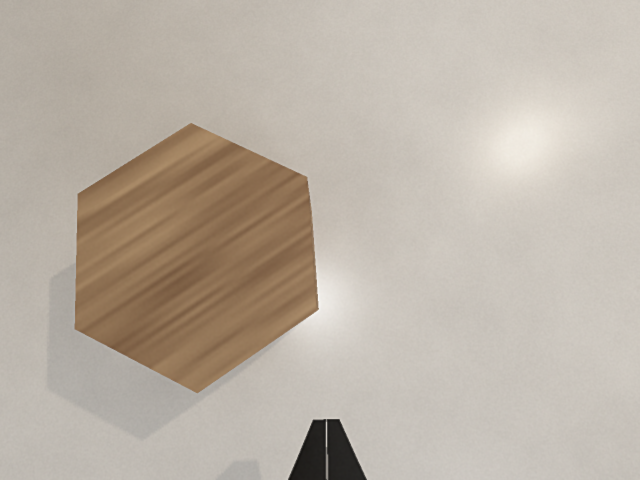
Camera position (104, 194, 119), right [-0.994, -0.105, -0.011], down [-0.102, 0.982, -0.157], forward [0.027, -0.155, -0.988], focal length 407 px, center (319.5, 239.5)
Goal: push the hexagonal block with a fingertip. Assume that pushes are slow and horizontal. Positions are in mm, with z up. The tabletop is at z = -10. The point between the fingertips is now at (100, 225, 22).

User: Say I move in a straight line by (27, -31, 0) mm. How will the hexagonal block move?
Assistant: It slides along with almost no turn.

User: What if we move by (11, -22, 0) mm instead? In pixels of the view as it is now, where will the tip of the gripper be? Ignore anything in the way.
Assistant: (288, 341)
